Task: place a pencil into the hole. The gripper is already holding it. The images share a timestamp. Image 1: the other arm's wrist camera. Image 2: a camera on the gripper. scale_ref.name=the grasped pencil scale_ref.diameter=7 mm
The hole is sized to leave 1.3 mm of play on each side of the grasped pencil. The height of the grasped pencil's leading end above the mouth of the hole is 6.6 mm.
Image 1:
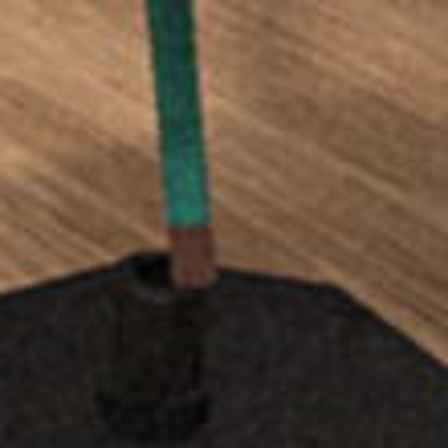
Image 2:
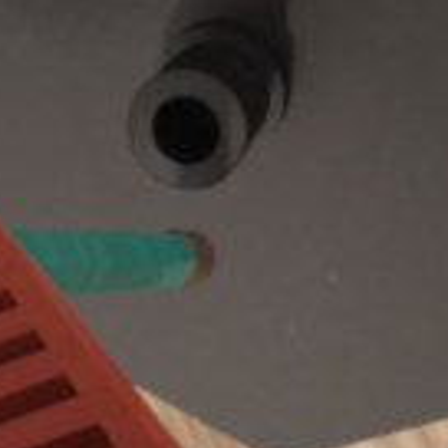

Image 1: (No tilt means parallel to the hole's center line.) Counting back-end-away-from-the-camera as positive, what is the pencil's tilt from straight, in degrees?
15 degrees
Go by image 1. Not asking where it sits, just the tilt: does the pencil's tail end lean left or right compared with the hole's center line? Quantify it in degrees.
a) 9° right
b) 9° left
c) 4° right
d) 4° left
b
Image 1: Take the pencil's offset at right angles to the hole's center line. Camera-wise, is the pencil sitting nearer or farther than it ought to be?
nearer
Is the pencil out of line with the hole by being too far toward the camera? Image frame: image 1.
Yes
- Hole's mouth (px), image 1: (160, 272)
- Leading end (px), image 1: (195, 285)
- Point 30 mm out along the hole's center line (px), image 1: (169, 104)
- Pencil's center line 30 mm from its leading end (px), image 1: (177, 89)
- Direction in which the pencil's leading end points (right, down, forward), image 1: [0.06, 0.90, 0.43]
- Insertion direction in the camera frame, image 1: [-0.11, 0.76, 0.64]
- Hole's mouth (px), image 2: (185, 130)
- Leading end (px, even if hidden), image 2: (191, 257)
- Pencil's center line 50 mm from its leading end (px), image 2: (59, 261)
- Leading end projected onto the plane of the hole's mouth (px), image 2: (201, 242)
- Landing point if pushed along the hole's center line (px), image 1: (192, 320)
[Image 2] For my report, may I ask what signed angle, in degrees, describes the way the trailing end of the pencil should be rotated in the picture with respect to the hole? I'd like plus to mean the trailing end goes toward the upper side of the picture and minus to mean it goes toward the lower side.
-17°
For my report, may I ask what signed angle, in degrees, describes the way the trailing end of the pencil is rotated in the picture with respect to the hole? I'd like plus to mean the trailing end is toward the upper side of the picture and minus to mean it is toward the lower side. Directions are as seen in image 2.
+17°
